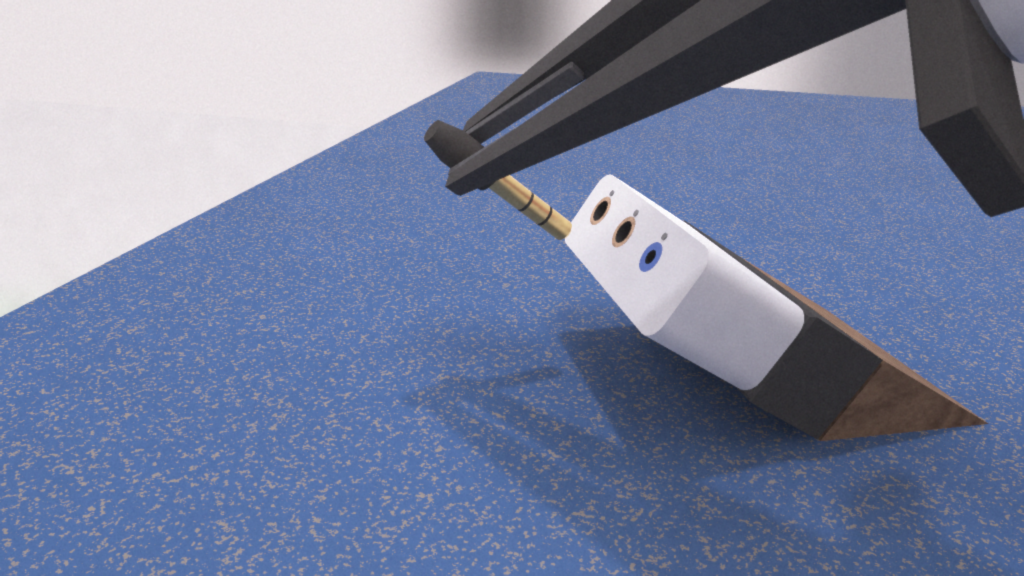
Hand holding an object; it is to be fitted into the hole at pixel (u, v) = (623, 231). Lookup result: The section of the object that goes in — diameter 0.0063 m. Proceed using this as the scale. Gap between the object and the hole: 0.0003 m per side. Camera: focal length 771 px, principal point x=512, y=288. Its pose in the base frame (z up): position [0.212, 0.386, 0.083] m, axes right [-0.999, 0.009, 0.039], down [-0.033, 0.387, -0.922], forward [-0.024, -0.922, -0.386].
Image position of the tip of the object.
x=566, y=232
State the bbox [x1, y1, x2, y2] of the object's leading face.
[560, 226, 571, 239]
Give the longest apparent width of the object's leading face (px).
15 px
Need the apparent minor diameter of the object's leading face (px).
8 px
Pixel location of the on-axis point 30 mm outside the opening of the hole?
x=538, y=179
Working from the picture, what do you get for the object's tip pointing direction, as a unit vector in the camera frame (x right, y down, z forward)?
[0.72, 0.48, 0.50]
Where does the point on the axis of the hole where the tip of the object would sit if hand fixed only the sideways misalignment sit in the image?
x=595, y=214
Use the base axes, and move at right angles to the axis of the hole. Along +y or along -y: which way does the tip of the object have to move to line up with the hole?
+y
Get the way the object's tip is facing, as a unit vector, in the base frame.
[-0.75, -0.27, -0.61]
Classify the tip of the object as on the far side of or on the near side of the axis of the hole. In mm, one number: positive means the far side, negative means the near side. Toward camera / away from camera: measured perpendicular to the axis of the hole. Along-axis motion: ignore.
11
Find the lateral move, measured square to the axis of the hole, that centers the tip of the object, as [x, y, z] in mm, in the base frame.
[-7.0, 8.2, 8.3]
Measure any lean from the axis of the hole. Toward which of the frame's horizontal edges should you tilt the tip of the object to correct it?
Toward the top edge
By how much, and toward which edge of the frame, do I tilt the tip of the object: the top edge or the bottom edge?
6° toward the top edge
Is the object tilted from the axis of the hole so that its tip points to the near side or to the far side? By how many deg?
far side, 7 degrees
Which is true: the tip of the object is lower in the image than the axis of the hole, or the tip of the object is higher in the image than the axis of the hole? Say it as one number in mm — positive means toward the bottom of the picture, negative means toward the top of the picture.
9
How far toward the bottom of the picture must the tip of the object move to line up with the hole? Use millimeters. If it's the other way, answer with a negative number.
-9
